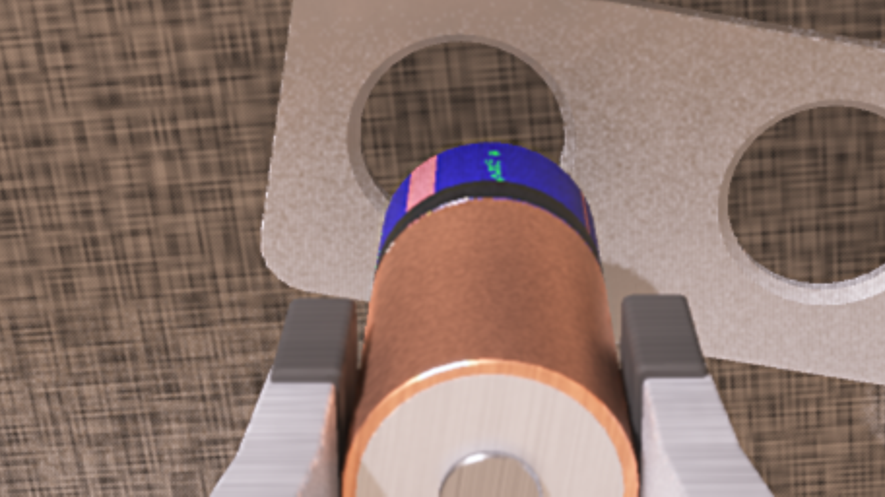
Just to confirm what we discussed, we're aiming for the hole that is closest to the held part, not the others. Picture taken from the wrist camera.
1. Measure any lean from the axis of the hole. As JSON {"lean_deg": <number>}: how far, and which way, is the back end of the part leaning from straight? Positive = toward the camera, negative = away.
{"lean_deg": 2}

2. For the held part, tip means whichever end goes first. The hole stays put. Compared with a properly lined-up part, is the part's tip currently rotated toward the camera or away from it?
The tip is rotated 2° away from the camera.

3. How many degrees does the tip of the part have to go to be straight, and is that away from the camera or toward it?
2°, toward the camera

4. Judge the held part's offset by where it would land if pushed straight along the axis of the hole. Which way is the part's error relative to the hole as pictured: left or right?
Right

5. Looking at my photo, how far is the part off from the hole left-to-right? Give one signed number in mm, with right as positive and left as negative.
+5.6 mm

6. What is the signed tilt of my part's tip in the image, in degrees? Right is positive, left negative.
-2°

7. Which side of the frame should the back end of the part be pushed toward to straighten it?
Left

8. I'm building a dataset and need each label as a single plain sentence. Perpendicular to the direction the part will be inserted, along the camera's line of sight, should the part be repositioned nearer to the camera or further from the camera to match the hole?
It should be repositioned nearer to the camera.
